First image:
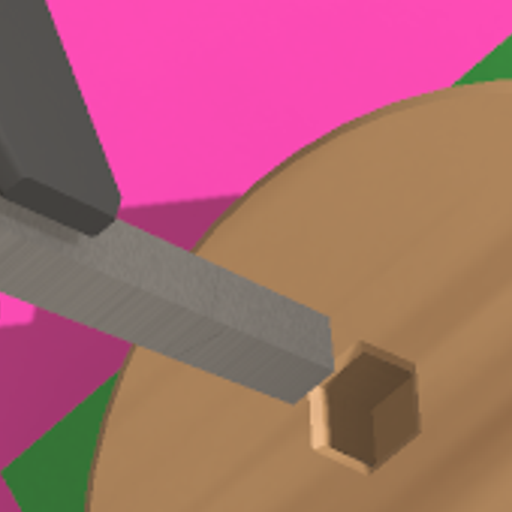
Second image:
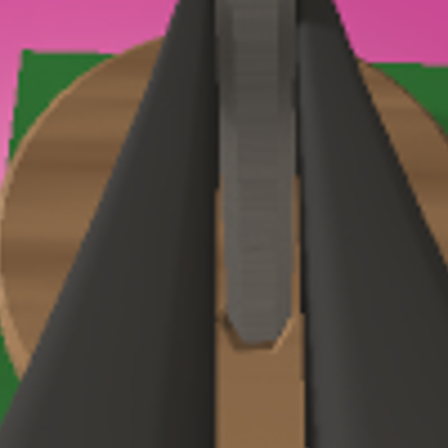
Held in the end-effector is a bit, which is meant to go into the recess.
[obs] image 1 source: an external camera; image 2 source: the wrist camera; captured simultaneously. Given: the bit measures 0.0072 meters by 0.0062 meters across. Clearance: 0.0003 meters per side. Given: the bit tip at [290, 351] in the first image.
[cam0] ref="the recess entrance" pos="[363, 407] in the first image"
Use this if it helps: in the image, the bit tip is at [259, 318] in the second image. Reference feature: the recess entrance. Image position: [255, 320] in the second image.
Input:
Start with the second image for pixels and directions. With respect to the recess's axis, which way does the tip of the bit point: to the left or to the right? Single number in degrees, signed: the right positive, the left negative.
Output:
5

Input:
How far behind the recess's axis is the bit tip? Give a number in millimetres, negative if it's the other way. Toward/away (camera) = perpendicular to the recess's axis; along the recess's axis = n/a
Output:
-2.7

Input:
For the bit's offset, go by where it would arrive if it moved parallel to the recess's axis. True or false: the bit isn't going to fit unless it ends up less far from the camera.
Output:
False

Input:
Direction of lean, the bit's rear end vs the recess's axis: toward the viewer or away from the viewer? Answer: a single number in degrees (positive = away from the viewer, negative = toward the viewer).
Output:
6

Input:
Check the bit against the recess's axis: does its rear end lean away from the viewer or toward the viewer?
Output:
Away

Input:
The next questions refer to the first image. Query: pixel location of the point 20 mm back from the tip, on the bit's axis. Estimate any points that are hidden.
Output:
[176, 303]

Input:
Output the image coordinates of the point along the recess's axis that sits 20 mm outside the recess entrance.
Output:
[222, 347]

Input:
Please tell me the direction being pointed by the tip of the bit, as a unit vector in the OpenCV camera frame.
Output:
[0.42, 0.30, 0.86]

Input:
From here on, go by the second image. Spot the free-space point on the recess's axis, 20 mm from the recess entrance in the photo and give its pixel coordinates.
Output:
[266, 250]

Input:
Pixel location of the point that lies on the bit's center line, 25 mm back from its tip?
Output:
[257, 194]

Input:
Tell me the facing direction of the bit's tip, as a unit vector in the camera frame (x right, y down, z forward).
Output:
[-0.01, 0.68, 0.73]

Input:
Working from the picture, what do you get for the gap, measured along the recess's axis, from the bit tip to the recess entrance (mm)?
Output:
7.8

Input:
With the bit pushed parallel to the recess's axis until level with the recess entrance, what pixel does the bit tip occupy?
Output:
[255, 342]

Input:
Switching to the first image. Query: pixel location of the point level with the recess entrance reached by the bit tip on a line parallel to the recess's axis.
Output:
[343, 374]
